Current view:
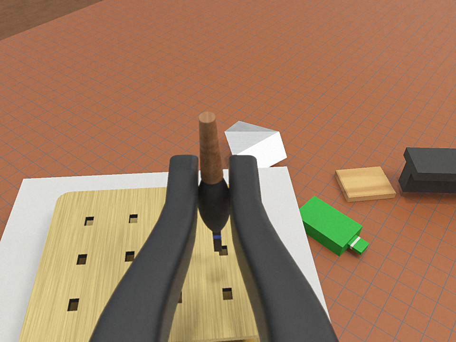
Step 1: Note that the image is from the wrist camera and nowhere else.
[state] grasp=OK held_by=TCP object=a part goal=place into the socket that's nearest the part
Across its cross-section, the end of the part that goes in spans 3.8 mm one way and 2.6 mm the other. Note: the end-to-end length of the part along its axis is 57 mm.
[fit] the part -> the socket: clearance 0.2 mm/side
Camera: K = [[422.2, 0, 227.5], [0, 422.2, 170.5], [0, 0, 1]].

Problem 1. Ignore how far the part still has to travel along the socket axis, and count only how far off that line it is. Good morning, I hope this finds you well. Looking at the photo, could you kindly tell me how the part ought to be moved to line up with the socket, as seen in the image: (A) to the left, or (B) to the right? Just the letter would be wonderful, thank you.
B
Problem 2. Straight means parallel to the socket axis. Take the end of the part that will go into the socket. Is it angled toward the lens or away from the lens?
Away from the lens
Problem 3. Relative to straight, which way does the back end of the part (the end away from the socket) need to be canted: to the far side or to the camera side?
Far side
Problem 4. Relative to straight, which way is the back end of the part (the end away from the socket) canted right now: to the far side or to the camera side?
Camera side
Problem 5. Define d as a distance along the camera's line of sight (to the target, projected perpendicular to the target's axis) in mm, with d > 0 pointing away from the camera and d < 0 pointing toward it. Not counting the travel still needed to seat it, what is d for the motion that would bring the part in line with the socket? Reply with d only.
4.9
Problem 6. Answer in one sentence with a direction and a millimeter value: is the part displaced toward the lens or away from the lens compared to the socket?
It is displaced 4.9 mm toward the lens.
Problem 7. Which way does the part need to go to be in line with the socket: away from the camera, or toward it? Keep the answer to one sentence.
It needs to go away from the camera.
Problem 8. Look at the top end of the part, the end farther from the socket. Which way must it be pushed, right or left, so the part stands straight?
Right
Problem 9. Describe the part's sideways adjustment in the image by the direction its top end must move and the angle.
Right, 3°
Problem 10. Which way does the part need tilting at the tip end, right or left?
Left
